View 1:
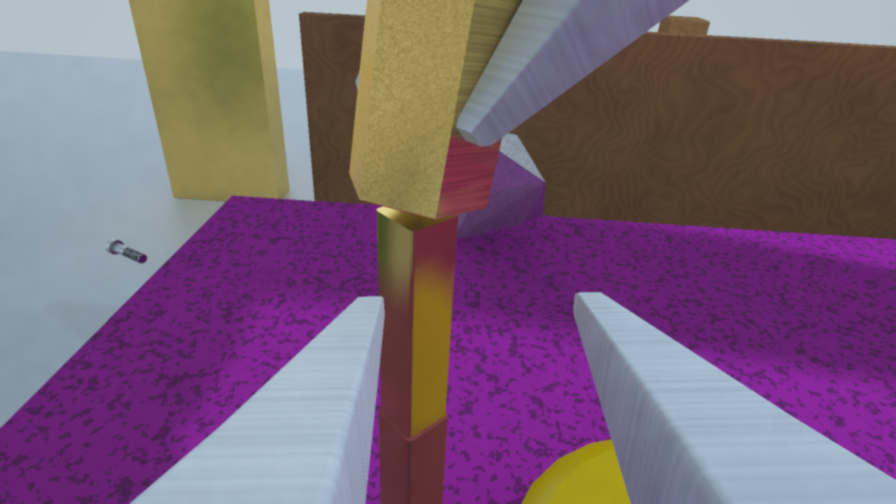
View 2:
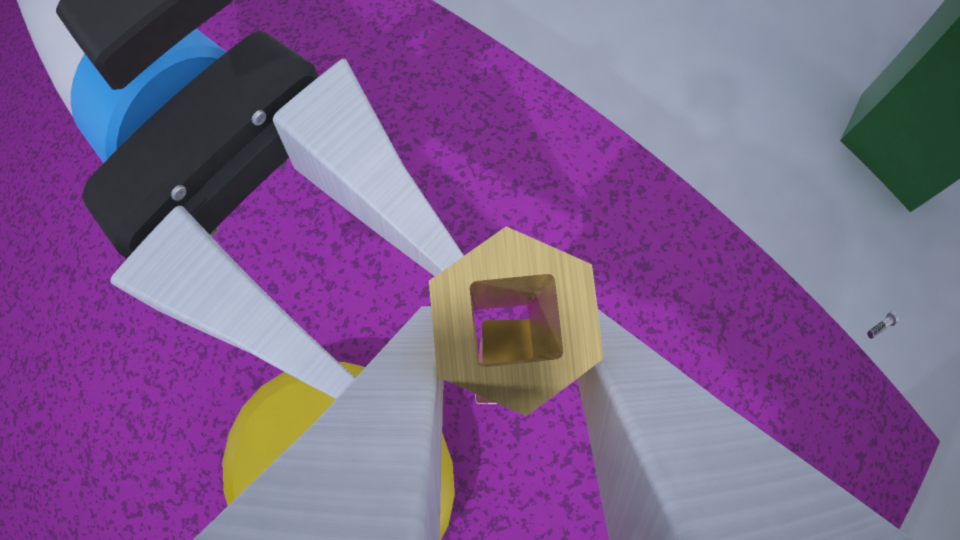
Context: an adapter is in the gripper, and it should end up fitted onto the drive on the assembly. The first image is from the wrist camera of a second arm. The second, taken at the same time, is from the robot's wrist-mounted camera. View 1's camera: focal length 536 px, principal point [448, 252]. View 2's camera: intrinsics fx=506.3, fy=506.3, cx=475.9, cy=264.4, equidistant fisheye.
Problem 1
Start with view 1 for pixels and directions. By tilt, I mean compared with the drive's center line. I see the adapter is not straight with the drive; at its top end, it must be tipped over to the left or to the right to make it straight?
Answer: It must be tipped to the left.
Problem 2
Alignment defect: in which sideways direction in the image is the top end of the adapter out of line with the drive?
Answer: Right
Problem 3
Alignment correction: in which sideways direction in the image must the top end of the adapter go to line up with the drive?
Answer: Left
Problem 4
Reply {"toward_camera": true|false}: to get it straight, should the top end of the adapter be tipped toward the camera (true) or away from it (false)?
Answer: {"toward_camera": true}
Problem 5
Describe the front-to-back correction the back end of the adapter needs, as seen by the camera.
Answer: Leaning toward the camera
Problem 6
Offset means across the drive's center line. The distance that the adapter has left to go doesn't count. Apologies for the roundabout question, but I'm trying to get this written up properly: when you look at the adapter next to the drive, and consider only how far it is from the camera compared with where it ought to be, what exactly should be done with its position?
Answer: Move it farther from the camera
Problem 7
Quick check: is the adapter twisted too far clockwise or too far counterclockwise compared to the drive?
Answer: counterclockwise
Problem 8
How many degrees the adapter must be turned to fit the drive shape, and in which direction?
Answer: 4.3° clockwise
